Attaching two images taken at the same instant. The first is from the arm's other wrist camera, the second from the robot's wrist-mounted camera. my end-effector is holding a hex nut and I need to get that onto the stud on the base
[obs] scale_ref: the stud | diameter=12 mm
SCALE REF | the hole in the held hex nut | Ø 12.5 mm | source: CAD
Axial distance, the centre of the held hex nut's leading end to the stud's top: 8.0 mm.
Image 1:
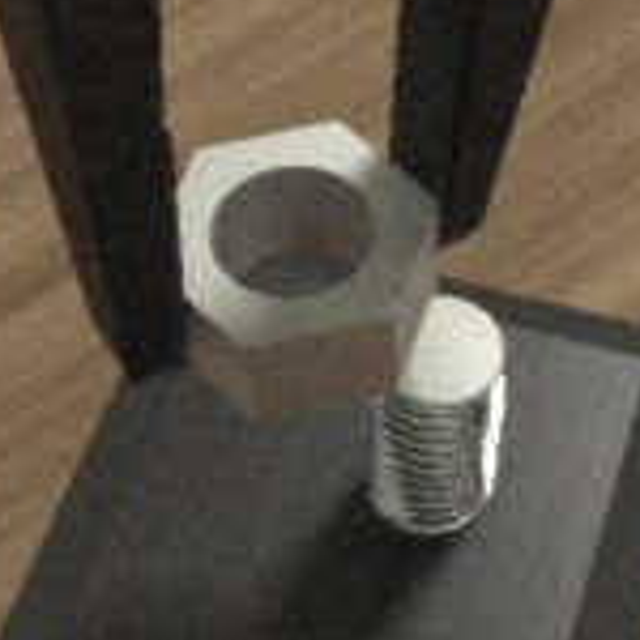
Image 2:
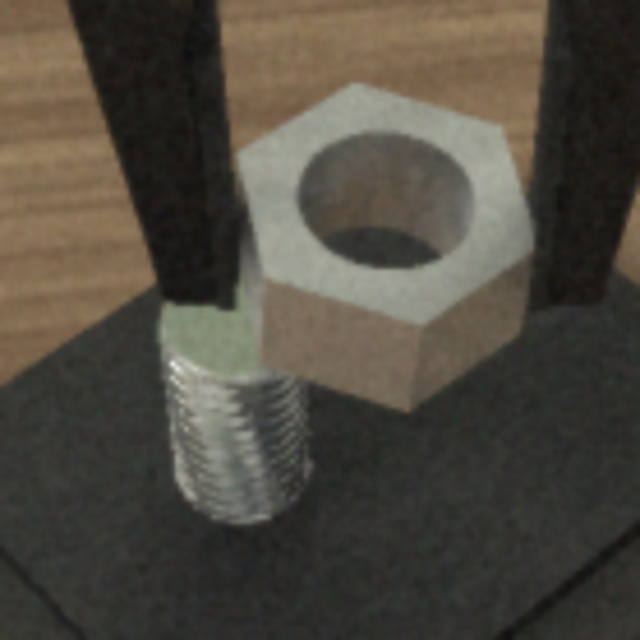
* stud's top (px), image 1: [437, 347]
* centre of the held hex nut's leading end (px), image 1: [301, 311]
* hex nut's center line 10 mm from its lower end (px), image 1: [292, 232]
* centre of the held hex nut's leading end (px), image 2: [375, 291]
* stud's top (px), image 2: [233, 318]
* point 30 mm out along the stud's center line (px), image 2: [216, 30]
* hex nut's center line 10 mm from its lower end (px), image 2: [386, 201]
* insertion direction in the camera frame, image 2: [-0.03, 0.53, 0.85]
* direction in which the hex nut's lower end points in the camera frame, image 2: [-0.08, 0.53, 0.84]
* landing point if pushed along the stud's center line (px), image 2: [372, 357]
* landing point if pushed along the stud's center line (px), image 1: [303, 370]

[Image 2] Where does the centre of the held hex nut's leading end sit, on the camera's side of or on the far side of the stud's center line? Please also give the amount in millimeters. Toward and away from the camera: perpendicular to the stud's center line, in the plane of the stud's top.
3.9 mm to the camera's side

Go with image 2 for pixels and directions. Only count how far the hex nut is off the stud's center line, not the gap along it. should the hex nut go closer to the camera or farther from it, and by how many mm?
farther from the camera, 3.9 mm

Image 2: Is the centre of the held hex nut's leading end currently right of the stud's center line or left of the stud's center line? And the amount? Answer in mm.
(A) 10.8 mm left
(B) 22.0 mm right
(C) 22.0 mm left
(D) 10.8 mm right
D
